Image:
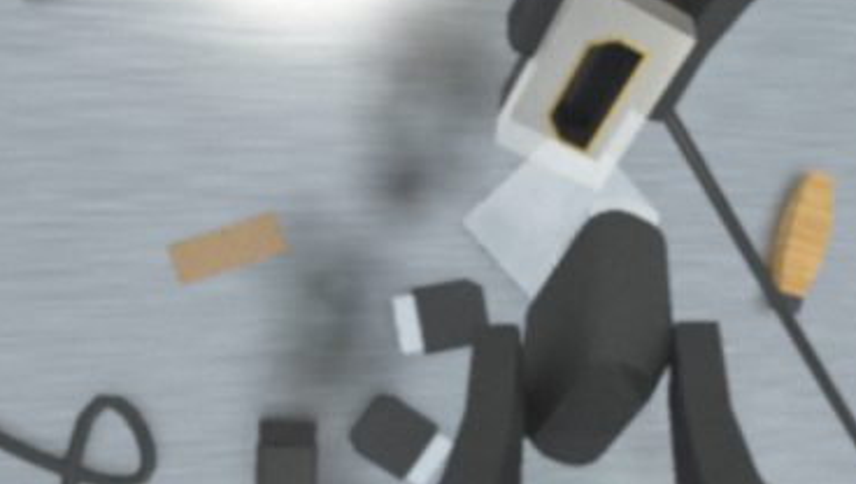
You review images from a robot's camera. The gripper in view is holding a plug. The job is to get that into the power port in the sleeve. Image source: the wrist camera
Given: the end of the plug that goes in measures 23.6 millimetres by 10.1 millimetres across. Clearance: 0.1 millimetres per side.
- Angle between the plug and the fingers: 1°
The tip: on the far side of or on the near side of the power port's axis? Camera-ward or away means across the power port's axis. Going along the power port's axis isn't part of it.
Far side
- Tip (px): (593, 249)
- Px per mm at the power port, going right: 5.1
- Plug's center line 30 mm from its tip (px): (592, 372)
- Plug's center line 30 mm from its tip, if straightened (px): (595, 372)
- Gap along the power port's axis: 45.7 mm
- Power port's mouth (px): (591, 93)
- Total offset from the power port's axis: 4.1 mm
